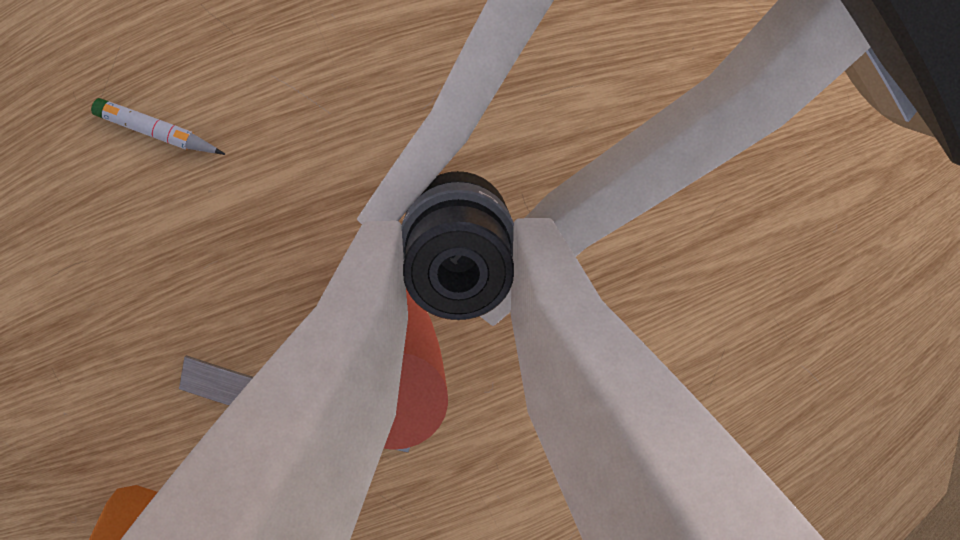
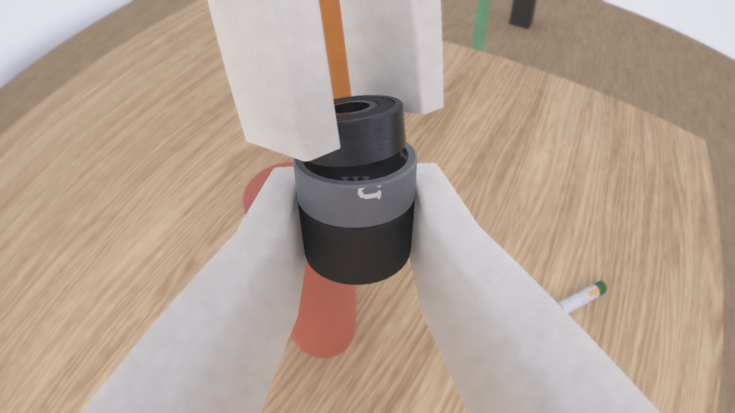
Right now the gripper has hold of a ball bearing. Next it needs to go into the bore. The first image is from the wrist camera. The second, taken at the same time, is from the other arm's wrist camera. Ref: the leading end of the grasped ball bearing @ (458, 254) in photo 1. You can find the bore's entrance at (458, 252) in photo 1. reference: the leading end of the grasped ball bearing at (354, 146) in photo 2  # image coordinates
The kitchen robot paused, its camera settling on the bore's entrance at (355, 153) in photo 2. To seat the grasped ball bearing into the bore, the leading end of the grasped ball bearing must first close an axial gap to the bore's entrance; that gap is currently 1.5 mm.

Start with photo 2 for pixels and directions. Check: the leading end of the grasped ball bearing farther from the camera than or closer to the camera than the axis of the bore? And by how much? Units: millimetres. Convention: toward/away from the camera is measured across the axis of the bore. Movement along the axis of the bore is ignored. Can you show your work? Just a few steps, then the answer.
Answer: Photo 2: leading end at (354, 146), bore at (355, 153)
Photo 1: leading end at (458, 254), bore at (458, 252)
Let g be the gap along the axis, d the offset away from photo 2's camera, and s the offset to the right in photo 2
s ≈ 0.0 mm
In photo 2 it looks 1.4 mm out along the axis: 0.89 g + 0.46 d = 1.4
In photo 1 it looks 0.0 mm across the axis (right is positive): -0.66 d - 0.75 s = 0.0
Solving: g = 1.6 mm, d = 0.0 mm
=> 0.0 mm
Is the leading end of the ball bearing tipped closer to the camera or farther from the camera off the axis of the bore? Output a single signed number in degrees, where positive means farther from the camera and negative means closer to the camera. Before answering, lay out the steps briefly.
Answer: Leading end at (354, 146)
10 mm back along its center line: (347, 93)
If it were straight, that would be at (353, 95)
The difference has a component of 2.0 px farther from the camera
At about 1.8 px/mm, that's 2.0 / 1.8 = 1.1 mm
Its tail end leans asin(1.1 / 10) = 6° that way, so its leading end points closer to the camera
=> -6
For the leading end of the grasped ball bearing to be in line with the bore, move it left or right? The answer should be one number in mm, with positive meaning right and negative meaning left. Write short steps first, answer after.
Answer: Leading end at (354, 146), bore at (355, 153)
Gap along the axis ≈ 1.5 mm
Pushed straight in, it lands at (354, 153)
Its miss has a component of 0.1 px left
Scale that way ≈ 5.33 px/mm
Offset = 0.1 / 5.33 = 0.0 mm
=> 0.0
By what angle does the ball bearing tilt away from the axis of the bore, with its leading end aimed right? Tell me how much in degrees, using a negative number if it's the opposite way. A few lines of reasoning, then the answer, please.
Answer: Leading end at (354, 146)
10 mm back along its center line: (347, 93)
If it were straight, that would be at (353, 95)
The difference has a component of 5.6 px left
At about 5.69 px/mm, that's 5.6 / 5.69 = 1.0 mm
Its tail end leans asin(1.0 / 10) = 6° that way, so its leading end points right
=> +6
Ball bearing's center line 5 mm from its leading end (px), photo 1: (458, 267)
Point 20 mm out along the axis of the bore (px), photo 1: (458, 292)
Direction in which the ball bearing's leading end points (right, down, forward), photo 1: [-0.03, -0.47, 0.88]
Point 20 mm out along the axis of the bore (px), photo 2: (352, 48)
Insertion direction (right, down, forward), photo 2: [0.01, 0.82, 0.57]
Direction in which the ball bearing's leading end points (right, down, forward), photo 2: [0.12, 0.87, 0.47]
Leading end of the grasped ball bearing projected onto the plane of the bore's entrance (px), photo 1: (458, 252)
